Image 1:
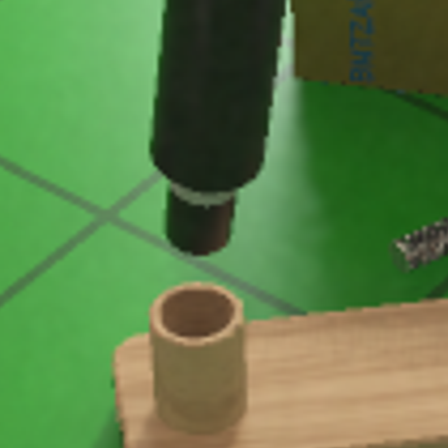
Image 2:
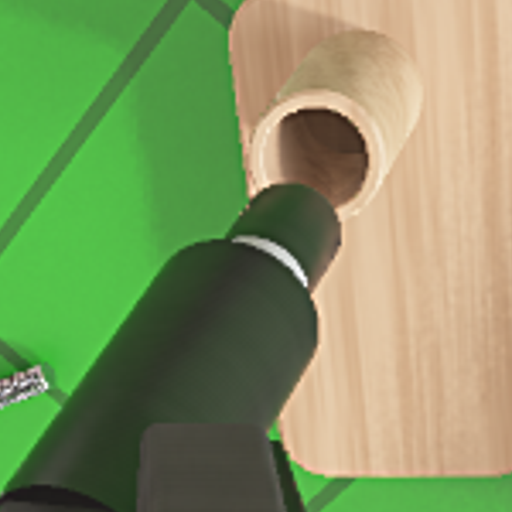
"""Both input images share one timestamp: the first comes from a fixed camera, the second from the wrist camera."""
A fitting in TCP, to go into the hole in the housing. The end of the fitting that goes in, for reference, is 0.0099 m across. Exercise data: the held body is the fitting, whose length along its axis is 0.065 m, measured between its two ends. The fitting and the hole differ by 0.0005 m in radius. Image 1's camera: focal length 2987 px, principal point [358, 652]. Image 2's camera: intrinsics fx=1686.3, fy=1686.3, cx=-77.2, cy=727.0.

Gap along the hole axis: 1.40 cm
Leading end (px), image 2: [293, 226]

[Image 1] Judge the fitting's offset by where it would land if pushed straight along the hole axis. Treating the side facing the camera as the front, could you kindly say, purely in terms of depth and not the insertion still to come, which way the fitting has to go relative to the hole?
Toward the front

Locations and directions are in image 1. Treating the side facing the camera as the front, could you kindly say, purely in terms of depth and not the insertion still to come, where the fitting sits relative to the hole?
Behind it
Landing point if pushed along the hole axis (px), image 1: [201, 305]

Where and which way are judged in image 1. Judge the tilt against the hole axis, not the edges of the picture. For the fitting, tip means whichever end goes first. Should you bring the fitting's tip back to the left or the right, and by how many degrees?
The right, 7°
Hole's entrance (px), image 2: [314, 161]
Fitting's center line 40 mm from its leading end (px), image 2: [128, 479]
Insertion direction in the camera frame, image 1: [0.01, 0.67, 0.75]
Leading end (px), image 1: [197, 232]
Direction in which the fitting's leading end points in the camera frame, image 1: [-0.13, 0.60, 0.79]
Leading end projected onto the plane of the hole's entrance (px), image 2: [329, 169]

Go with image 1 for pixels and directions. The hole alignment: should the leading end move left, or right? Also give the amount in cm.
Left, 0.09 cm

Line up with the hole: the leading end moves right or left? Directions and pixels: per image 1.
Left
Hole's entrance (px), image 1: [196, 312]
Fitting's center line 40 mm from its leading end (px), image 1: [223, 20]
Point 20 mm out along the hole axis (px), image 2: [260, 242]

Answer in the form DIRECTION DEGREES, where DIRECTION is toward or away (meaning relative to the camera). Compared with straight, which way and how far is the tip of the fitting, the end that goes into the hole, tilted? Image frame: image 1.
away 5
